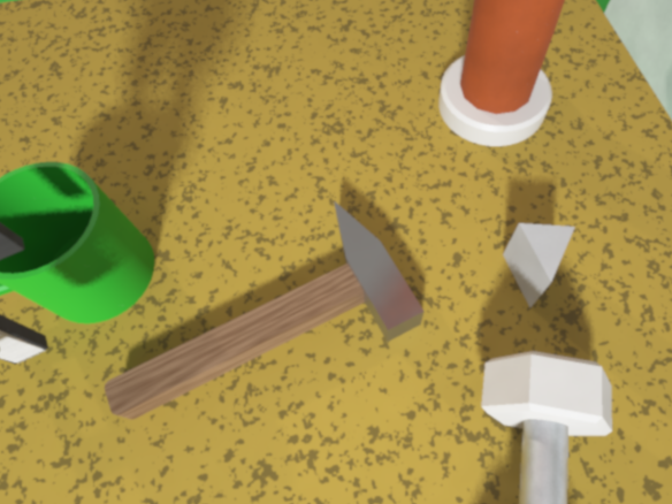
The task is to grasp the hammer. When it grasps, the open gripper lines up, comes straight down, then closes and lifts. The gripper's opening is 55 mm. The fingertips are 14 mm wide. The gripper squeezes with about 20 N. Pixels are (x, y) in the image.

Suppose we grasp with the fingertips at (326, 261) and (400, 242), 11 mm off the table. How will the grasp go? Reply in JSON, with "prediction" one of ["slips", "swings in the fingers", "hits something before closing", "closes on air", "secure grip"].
{"prediction": "secure grip"}
